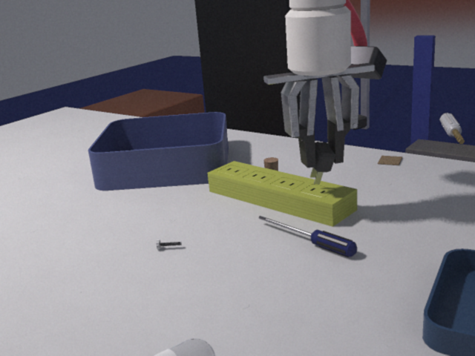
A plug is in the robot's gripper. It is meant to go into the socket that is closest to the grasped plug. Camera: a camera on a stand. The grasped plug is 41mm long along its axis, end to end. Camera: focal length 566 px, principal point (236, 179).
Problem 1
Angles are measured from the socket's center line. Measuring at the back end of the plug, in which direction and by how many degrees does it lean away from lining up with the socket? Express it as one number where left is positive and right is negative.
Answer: -16°

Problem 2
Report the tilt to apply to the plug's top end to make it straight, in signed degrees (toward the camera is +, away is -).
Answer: -10°

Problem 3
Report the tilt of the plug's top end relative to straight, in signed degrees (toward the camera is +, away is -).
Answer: +10°

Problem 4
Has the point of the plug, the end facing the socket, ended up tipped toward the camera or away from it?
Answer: Away from it

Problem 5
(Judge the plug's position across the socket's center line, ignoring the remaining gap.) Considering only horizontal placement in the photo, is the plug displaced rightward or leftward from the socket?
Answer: It's displaced leftward.

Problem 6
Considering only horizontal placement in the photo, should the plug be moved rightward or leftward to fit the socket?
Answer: It should be moved rightward.

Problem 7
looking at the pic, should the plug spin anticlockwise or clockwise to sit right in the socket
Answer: anticlockwise
